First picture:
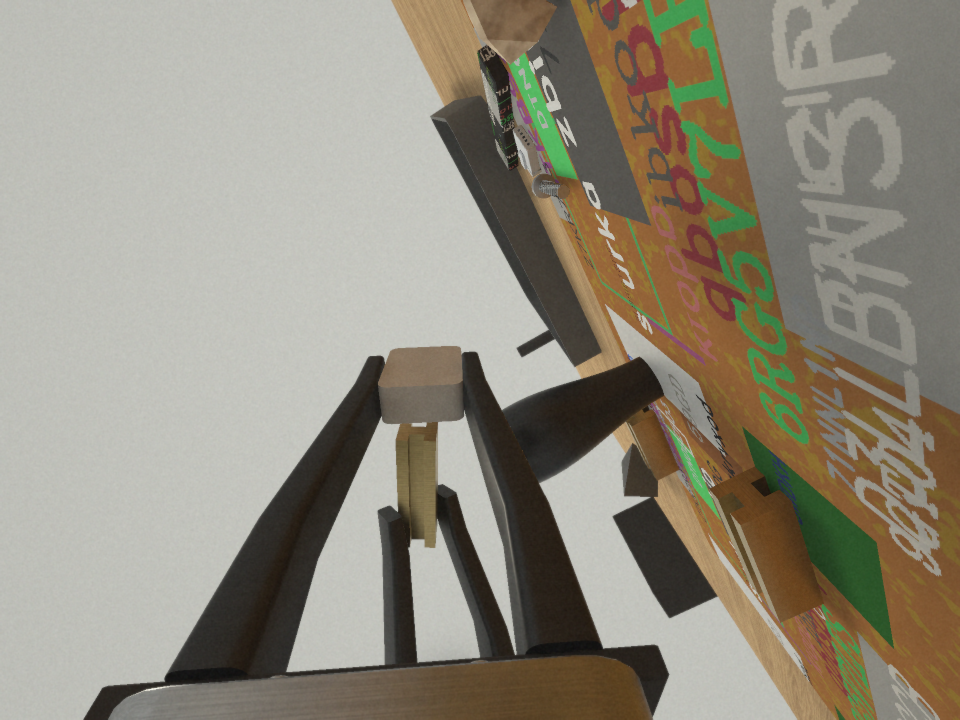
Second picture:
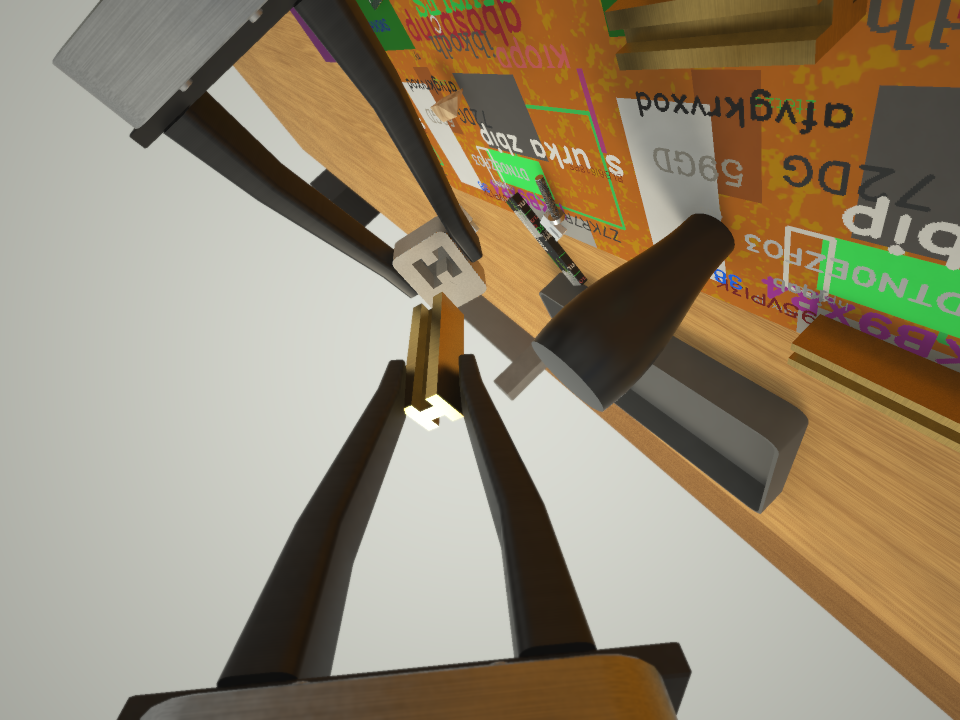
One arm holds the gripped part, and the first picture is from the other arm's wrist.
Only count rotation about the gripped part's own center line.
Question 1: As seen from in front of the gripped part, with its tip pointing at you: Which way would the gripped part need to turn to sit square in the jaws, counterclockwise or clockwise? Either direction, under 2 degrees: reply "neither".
counterclockwise
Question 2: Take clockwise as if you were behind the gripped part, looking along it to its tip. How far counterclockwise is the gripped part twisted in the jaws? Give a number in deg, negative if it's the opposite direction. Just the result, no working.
31.4
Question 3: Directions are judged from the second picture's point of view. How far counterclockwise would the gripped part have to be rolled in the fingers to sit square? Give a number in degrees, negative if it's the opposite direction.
-31.4
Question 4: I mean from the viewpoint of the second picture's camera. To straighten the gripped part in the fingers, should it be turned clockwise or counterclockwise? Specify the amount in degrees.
clockwise, 31.4 degrees
